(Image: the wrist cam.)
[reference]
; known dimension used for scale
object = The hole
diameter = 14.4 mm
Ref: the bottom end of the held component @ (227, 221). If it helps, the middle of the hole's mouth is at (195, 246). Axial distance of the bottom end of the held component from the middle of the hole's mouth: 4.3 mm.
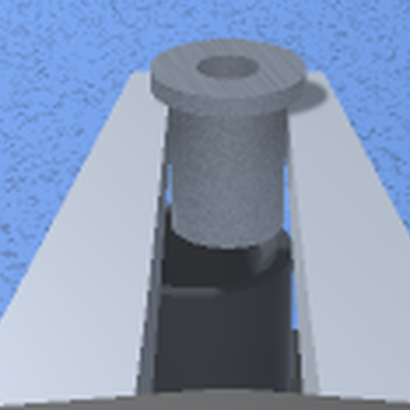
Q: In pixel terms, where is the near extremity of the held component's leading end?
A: (227, 248)
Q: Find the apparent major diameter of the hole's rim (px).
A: 137 px
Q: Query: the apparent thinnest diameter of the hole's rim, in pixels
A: 66 px
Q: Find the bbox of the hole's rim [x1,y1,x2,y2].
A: [127, 215, 264, 281]
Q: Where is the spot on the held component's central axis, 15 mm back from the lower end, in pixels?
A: (228, 84)
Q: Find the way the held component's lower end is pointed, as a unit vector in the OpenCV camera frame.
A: [-0.01, 0.95, 0.30]
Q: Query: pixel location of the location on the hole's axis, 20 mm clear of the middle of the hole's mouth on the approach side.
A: (195, 68)
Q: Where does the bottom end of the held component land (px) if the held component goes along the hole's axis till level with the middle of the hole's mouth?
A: (227, 258)
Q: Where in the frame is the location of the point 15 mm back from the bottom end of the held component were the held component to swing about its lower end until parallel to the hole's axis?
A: (227, 85)
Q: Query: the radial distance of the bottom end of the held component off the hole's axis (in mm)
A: 4 mm
